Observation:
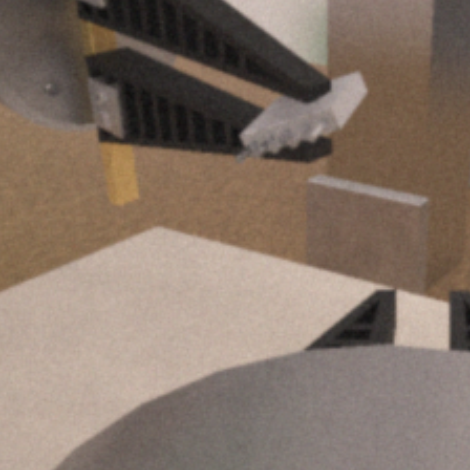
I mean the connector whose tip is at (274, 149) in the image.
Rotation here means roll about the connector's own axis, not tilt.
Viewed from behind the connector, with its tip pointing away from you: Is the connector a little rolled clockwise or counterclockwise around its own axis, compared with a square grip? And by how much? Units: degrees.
23.9 deg clockwise
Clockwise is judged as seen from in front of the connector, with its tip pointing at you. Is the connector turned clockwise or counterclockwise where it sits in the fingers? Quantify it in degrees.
23.9 deg counterclockwise
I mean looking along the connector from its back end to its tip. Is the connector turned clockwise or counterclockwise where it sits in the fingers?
clockwise
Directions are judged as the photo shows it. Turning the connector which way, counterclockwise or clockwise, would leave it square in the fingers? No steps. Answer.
clockwise
